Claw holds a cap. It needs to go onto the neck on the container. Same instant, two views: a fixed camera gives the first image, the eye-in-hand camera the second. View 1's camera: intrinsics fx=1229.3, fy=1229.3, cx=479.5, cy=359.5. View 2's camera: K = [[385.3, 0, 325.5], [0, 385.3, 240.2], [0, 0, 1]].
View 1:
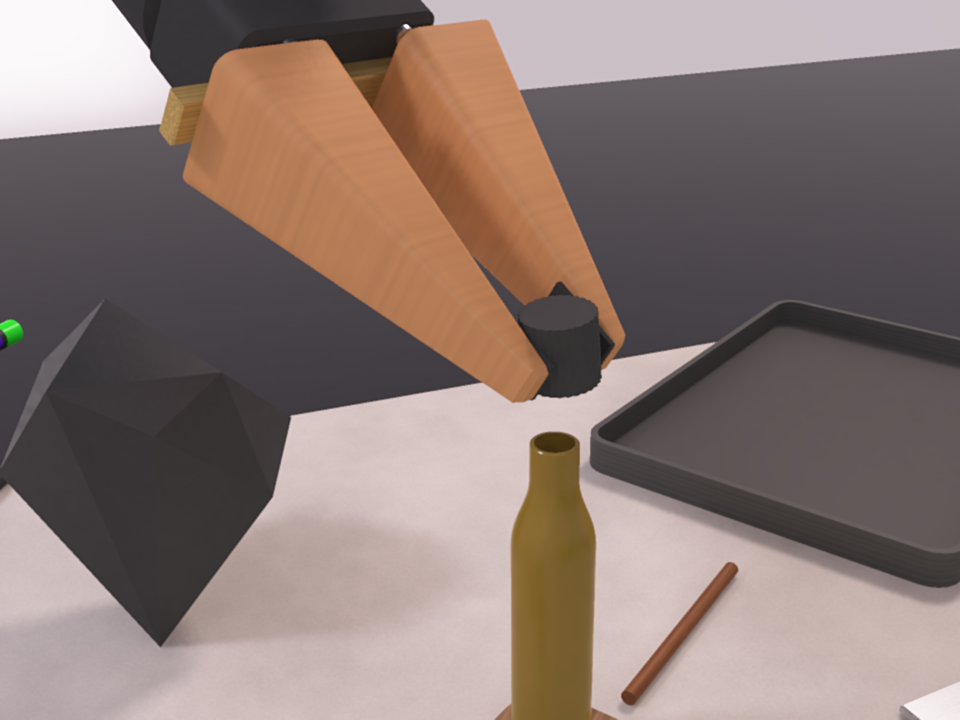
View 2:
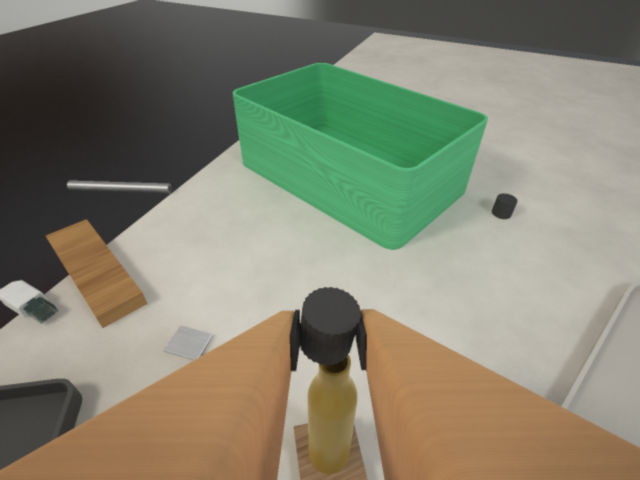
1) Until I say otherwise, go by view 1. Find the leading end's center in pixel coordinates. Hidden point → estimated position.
[562, 378]
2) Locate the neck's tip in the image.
[554, 442]
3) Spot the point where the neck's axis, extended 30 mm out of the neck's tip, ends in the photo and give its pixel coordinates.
[556, 316]
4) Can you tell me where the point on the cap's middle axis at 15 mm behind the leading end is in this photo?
[558, 317]
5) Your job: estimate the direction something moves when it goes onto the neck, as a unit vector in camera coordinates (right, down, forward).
[0.01, 0.91, 0.41]
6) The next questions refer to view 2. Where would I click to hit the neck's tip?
[334, 360]
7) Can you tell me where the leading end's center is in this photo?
[325, 340]
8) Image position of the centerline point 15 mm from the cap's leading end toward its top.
[331, 311]
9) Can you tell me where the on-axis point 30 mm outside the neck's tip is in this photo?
[338, 305]
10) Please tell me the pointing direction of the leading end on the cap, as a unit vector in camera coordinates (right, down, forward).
[-0.12, 0.73, 0.67]
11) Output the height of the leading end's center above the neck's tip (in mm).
14.0 mm
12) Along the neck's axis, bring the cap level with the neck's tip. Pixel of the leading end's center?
[324, 364]
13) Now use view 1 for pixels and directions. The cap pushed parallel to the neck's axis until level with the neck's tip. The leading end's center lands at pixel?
[561, 435]
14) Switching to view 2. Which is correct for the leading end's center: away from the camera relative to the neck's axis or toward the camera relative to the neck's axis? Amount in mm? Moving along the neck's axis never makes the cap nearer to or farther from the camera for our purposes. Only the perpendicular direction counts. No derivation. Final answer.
Toward, 1.4 mm
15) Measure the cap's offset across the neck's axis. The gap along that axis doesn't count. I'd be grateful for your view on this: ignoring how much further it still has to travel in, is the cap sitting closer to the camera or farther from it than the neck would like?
closer
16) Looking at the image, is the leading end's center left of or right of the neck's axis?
Left
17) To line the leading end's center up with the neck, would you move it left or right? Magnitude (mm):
Right, 3.4 mm
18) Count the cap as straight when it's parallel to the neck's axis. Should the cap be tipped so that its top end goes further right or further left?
left
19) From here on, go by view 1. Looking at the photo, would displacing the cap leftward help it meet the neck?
Yes
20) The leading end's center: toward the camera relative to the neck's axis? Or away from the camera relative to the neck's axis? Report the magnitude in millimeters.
Away, 3.4 mm
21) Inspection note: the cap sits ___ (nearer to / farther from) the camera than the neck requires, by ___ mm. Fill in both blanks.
Farther from, 3.4 mm
